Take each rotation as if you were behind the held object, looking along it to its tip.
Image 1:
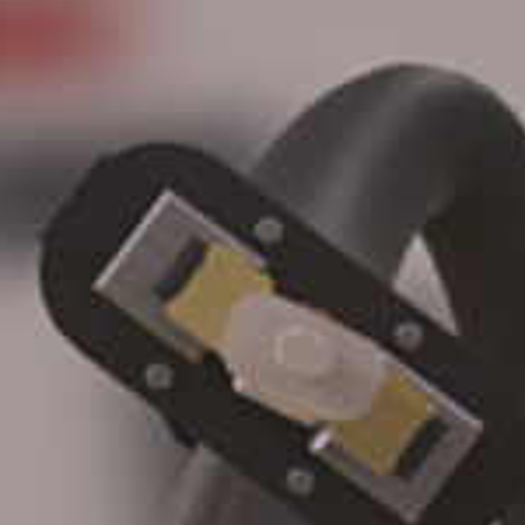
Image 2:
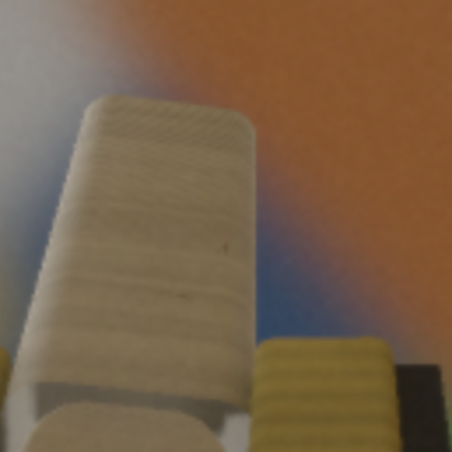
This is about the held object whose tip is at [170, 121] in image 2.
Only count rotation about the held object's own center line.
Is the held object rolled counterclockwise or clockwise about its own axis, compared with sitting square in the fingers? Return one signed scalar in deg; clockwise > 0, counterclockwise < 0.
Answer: 11
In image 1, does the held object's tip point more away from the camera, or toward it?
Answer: toward
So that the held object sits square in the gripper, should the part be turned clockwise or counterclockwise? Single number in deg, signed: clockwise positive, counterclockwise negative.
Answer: -11
